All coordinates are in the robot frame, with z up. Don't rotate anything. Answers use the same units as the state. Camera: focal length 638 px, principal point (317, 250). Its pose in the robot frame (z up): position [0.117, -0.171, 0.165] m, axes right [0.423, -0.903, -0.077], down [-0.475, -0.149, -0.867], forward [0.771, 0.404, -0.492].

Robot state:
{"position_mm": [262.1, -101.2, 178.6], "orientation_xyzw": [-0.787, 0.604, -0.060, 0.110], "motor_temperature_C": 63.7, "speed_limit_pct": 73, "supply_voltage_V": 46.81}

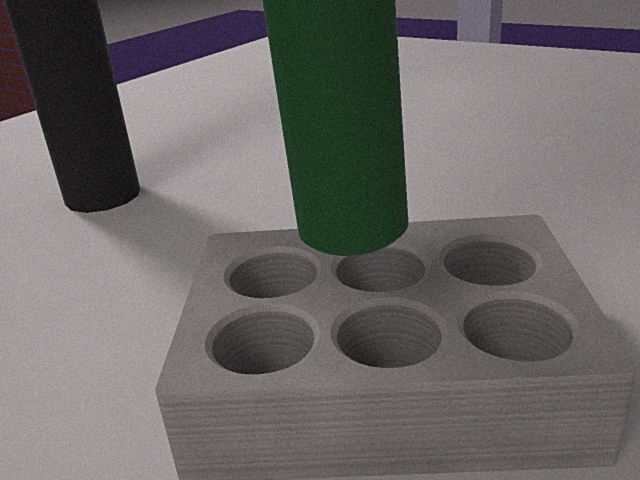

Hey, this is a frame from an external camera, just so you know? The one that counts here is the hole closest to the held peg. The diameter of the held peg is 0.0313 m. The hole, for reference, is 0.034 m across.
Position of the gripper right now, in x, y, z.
[262.1, -101.2, 178.6]
